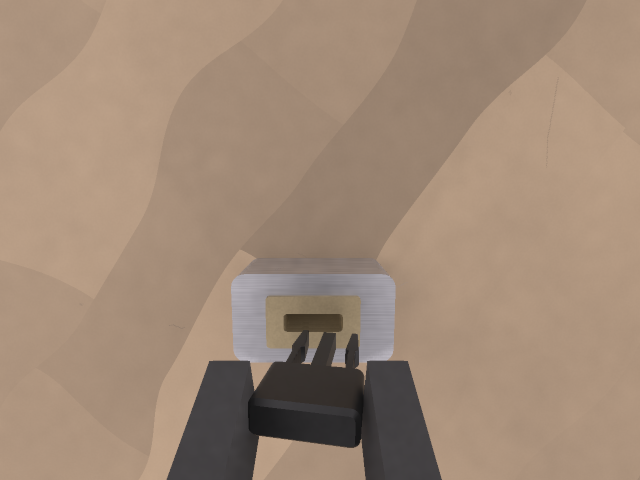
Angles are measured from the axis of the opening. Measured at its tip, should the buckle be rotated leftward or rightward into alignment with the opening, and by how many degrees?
Leftward, 10°
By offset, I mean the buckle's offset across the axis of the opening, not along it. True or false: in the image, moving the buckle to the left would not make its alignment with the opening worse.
True
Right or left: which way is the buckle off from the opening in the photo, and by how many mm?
Right, 5.3 mm
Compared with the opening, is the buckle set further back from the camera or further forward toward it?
Further back
